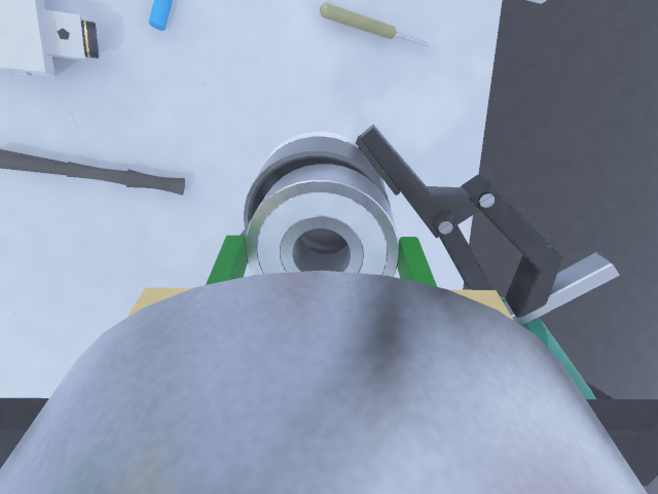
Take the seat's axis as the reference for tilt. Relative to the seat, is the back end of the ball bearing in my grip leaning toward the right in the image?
No
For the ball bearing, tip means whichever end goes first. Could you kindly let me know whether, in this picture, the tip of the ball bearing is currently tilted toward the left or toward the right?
The tip is tilted toward the right.
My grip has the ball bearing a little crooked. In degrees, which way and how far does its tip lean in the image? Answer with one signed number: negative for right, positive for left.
-2.6°
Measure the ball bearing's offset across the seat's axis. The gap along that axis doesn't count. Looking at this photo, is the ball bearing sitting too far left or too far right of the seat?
It's sitting too far right.
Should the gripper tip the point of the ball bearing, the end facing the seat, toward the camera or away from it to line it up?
Toward the camera
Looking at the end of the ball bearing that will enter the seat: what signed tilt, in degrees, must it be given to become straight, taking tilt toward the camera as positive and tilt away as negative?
3.3°
